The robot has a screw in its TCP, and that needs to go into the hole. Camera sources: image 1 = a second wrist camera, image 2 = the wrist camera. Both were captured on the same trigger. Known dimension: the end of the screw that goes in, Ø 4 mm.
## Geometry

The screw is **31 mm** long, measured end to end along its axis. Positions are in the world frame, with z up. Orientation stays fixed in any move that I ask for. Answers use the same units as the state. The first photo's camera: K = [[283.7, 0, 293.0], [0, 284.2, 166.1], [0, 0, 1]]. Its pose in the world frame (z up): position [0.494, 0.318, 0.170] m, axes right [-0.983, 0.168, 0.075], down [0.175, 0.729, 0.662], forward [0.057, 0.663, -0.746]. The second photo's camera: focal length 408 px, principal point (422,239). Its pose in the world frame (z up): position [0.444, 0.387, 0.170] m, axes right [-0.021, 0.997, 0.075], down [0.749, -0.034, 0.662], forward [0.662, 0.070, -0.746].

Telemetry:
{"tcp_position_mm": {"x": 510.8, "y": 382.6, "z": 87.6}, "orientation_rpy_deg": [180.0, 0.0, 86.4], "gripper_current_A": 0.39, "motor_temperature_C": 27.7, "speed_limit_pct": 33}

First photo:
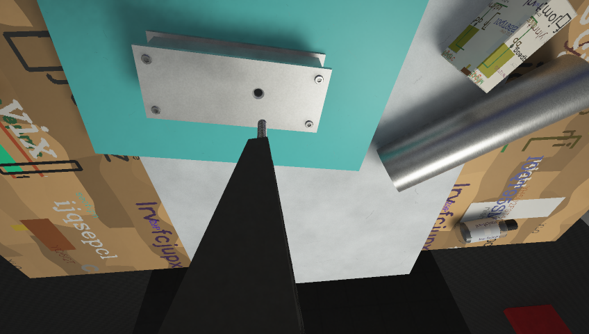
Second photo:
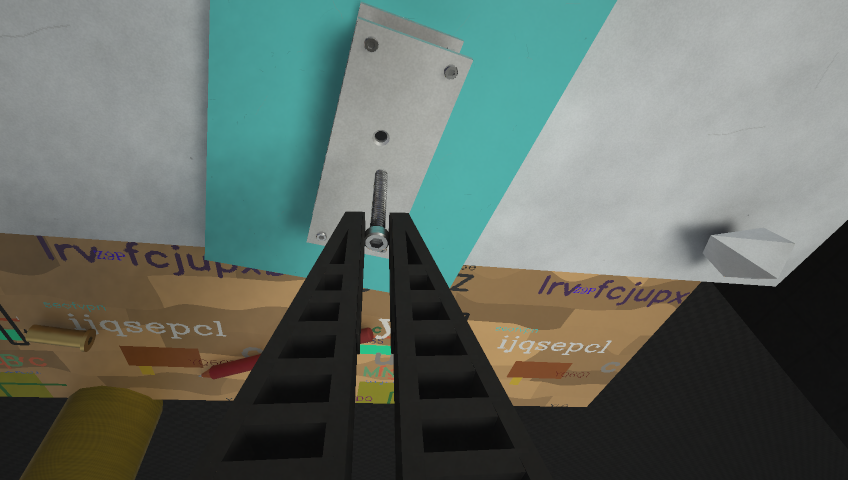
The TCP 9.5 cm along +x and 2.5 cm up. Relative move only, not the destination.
{"x": 95.0, "y": 0.0, "z": 25.0}
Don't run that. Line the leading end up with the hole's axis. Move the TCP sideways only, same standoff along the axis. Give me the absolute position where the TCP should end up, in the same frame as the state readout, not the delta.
{"x": 513.1, "y": 382.3, "z": 87.6}
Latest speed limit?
33%
